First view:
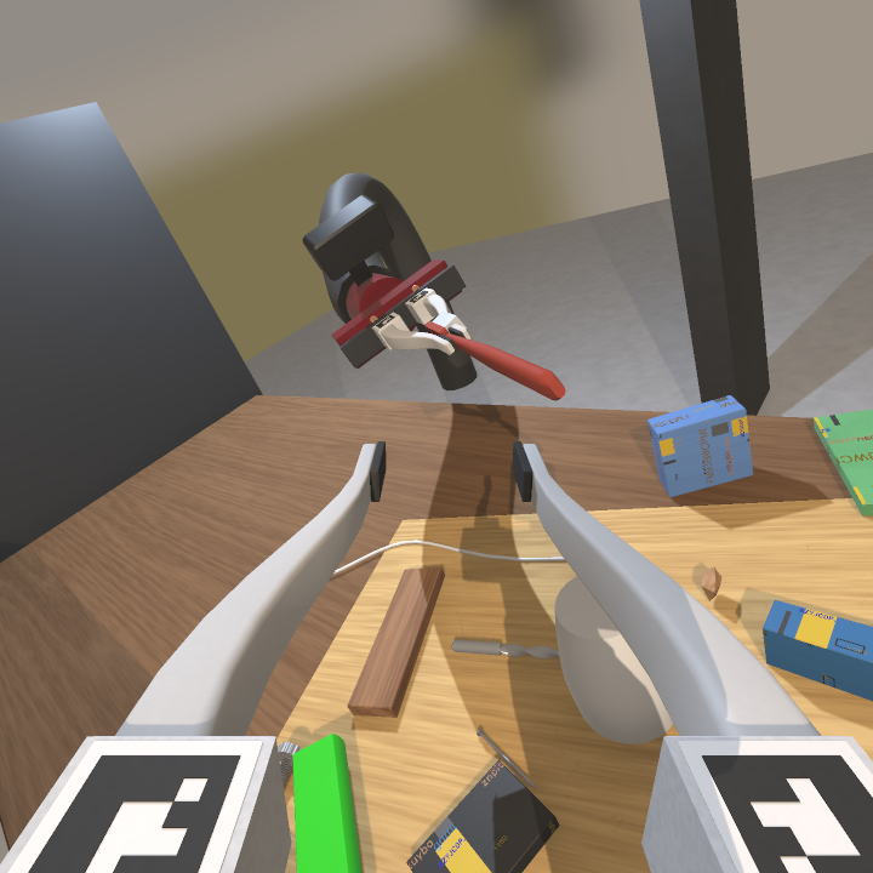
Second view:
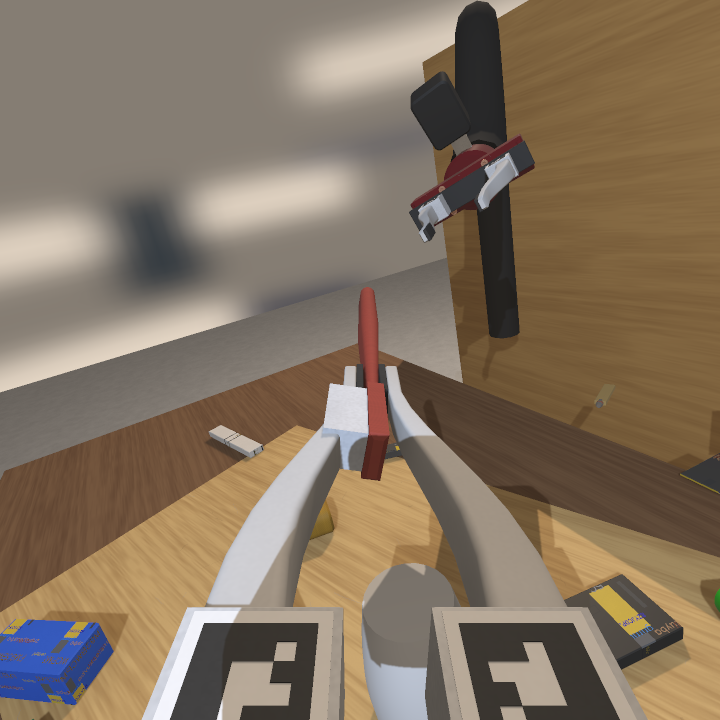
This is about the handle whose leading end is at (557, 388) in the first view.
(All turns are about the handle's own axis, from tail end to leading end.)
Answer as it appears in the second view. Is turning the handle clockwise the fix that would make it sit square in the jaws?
No
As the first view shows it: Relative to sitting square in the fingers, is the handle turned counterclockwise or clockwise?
Counterclockwise
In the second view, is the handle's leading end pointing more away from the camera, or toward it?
Away
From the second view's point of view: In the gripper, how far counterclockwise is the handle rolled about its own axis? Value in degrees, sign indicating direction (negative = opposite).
-9
